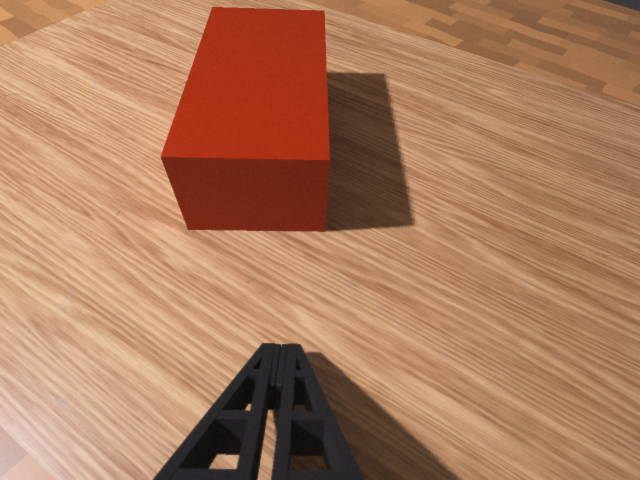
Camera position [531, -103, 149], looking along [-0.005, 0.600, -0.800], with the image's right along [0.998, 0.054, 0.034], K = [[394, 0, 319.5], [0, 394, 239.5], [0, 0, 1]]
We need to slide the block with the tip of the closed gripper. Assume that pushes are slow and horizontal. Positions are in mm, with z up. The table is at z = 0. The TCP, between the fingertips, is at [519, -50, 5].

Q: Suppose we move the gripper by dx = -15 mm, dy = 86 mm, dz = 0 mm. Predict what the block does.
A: It slides along with almost no turn.

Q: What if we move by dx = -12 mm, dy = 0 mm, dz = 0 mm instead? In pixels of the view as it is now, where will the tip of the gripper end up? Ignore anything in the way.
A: [247, 354]

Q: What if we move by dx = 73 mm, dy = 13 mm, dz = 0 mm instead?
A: [471, 335]
